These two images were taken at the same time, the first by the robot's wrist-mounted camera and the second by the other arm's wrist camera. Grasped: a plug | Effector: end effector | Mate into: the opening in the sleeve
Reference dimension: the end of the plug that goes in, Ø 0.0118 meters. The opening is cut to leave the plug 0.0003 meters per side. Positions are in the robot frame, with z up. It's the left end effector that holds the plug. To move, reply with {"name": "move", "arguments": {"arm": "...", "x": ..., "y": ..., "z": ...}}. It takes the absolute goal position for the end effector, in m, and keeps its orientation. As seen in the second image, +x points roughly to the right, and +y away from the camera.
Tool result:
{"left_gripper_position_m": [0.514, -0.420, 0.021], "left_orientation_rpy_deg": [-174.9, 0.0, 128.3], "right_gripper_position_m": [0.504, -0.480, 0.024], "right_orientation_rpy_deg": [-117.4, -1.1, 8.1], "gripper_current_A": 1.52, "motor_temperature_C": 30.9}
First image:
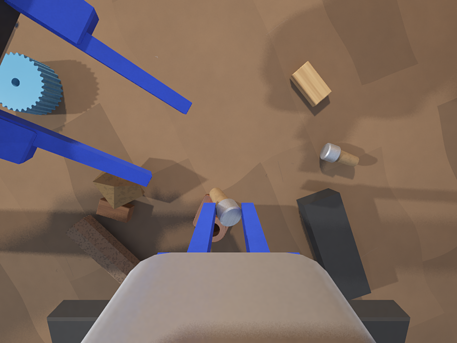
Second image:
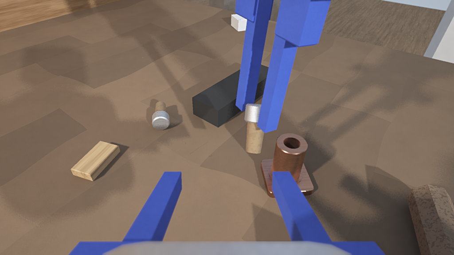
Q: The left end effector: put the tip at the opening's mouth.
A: {"name": "move", "arguments": {"arm": "left", "x": 0.541, "y": -0.402, "z": 0.017}}
